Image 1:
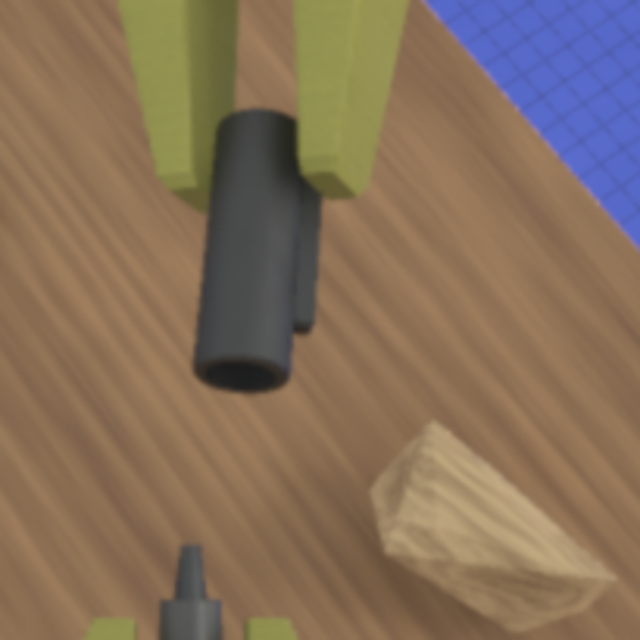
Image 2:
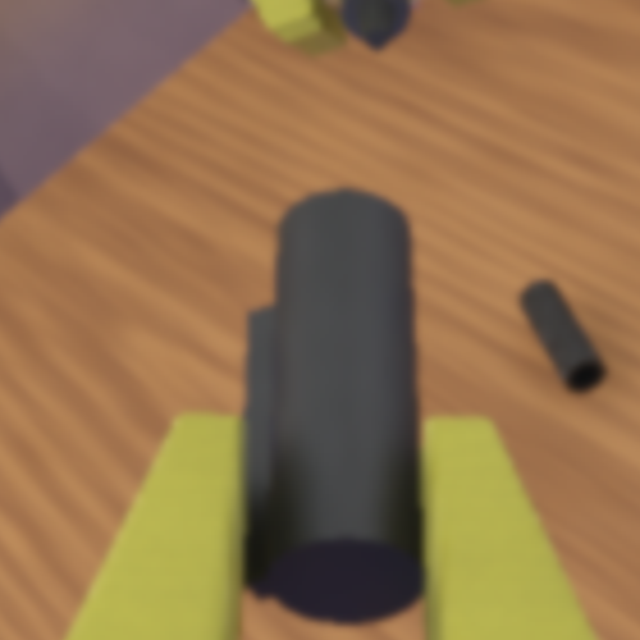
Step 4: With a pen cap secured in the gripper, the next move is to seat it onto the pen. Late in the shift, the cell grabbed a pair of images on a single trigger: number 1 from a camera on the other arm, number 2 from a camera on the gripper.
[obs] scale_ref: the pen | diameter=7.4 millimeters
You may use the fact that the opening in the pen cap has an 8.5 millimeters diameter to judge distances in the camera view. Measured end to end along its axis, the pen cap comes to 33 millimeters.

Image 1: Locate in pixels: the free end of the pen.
(190, 545)

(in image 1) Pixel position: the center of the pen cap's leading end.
(240, 376)

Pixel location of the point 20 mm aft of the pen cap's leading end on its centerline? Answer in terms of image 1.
(253, 226)

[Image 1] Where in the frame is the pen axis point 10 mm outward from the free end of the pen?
(190, 453)

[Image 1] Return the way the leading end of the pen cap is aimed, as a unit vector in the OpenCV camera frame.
[-0.09, 0.91, -0.40]

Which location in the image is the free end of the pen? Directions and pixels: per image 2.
(376, 40)

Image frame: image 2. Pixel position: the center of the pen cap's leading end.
(344, 232)

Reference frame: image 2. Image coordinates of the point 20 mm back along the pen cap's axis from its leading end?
(345, 428)

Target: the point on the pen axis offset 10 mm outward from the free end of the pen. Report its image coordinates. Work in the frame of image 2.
(378, 93)

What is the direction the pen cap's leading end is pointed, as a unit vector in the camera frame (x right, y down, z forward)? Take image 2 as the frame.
[0.02, -0.66, 0.75]

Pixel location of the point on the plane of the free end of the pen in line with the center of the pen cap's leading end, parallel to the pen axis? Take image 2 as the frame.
(344, 119)

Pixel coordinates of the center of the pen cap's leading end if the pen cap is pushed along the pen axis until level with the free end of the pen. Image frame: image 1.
(242, 545)

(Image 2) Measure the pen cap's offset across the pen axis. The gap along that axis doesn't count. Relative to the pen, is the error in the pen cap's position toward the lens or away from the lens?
Away from the lens

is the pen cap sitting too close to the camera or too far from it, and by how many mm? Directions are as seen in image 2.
too far from the camera, 8.2 mm

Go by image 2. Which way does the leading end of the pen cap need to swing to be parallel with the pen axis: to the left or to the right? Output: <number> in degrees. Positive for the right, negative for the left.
0

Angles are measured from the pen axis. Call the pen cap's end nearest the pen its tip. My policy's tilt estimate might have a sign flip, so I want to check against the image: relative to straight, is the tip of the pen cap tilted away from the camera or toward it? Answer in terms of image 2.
The tip is tilted toward the camera.

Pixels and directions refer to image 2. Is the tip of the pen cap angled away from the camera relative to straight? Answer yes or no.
no

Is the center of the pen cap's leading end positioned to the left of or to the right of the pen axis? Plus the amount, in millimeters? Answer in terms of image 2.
3.2 mm left
